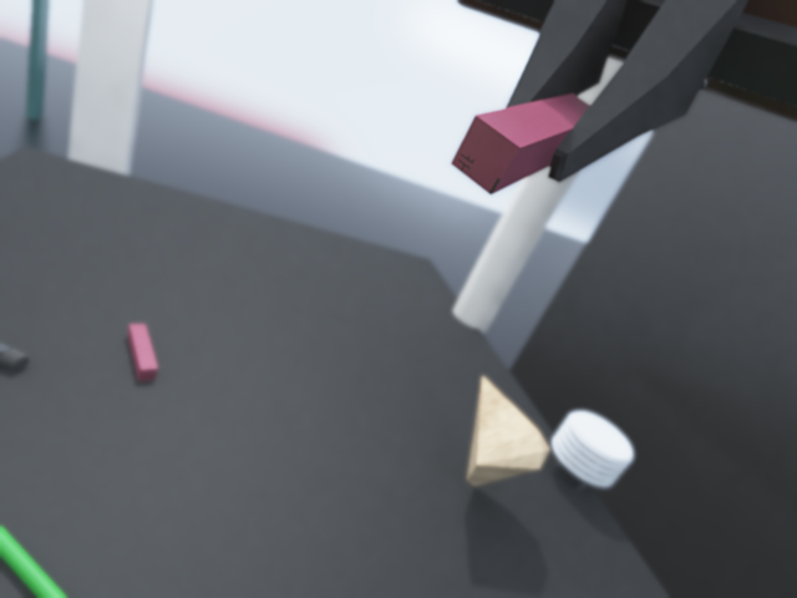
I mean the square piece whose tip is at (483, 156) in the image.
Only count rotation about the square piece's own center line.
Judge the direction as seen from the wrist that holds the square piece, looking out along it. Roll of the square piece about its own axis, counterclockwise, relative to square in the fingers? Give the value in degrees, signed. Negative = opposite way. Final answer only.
11
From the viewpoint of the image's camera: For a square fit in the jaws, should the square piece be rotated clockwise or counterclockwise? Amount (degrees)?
Counterclockwise, 11°
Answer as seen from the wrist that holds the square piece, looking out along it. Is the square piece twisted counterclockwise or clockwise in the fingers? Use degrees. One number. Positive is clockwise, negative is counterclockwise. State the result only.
-11
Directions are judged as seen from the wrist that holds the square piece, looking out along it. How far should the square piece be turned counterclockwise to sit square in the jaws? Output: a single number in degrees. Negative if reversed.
-11
